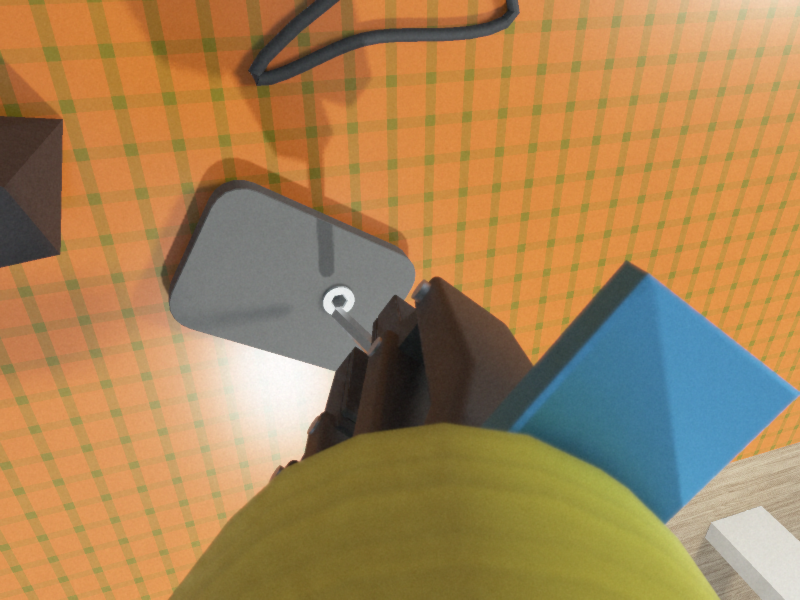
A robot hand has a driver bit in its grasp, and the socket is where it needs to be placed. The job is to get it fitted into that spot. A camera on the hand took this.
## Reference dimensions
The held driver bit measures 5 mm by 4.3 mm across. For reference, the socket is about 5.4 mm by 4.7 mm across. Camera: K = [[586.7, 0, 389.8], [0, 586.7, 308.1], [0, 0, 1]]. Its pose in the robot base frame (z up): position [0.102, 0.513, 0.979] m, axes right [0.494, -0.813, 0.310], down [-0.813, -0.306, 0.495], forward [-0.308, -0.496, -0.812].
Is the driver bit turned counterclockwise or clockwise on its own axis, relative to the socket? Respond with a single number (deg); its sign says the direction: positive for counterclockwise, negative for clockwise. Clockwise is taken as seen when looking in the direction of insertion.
-7

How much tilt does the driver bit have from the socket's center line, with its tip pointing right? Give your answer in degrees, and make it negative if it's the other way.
-8

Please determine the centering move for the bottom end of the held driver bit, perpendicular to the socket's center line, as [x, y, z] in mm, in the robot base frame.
[0.1, -3.1, 0.0]

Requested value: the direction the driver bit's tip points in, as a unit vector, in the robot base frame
[-0.23, -0.05, -0.97]

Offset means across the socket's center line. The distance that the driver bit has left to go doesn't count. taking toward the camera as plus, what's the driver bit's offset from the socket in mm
+2.3 mm

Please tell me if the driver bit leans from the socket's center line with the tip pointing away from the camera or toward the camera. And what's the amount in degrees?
Away, 11°

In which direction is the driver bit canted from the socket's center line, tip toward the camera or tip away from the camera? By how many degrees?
Away, 11°

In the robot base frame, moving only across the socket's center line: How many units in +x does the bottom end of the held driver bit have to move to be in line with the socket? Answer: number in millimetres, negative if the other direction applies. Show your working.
Move right ≈ 2.1 mm, along [0.77, -0.64, 0.00]
Move away from the camera ≈ 2.3 mm, along [-0.64, -0.77, 0.00]
x: 2.1 × 0.77 + 2.3 × -0.64 = 0.1 mm
So: 0.1

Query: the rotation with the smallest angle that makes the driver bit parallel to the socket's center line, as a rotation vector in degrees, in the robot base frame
[3, -13, 0]

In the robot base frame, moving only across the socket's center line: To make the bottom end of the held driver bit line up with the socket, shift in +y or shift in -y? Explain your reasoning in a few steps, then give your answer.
Move right ≈ 2.1 mm, along [0.77, -0.64, 0.00]
Move away from the camera ≈ 2.3 mm, along [-0.64, -0.77, 0.00]
y: 2.1 × -0.64 + 2.3 × -0.77 = -3.1 mm
So: -y
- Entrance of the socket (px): (338,301)
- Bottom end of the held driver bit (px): (338,314)
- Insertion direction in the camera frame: [-0.31, -0.50, 0.81]
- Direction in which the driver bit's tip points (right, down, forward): [-0.37, -0.28, 0.88]
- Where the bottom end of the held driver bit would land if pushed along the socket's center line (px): (331,299)
